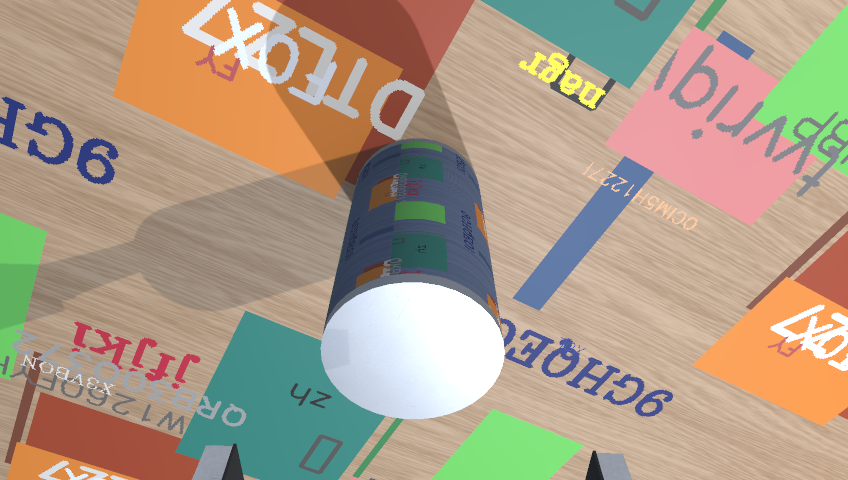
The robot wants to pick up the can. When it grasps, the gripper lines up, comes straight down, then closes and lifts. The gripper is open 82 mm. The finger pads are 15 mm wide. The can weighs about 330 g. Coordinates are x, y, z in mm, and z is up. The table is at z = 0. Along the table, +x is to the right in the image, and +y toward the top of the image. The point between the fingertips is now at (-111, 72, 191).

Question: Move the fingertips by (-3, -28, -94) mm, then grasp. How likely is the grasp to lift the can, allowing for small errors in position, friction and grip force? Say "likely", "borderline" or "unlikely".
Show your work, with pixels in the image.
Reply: Open fingertips: (307, 307) and (515, 311)
Their height above the table: 97 mm
Way in: clear.
The fingers overlap it by 25 mm from their tips.
Width at the pads: 65 mm
Once gripped, the pads press on it head-on.
Weight: about 330 g
Center of mass: (415, 260), 1 mm horizontally from the middle of where it's gripped
The pads can hold that.
Answer: likely
